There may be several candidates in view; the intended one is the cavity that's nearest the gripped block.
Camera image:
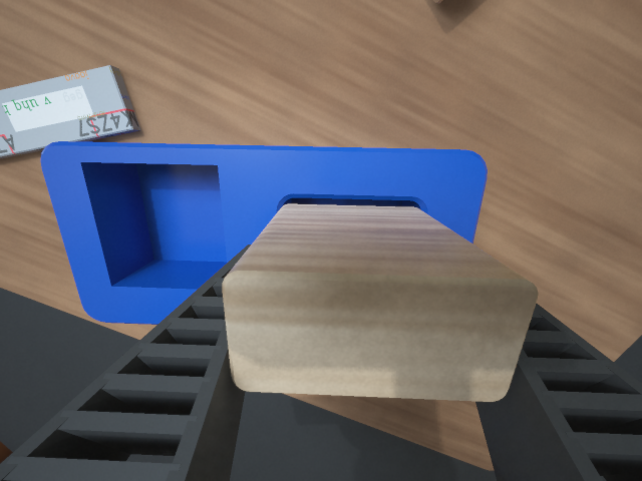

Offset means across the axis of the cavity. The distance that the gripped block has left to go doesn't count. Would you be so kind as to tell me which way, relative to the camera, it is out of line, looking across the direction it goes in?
Toward the camera

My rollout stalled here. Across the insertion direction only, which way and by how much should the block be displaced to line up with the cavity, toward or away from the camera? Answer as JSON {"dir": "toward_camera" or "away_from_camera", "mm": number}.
{"dir": "away_from_camera", "mm": 1}

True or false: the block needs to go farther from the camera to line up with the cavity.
True

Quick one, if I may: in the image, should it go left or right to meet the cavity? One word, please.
right

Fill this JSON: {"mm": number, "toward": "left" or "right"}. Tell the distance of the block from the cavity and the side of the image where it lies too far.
{"mm": 1, "toward": "left"}
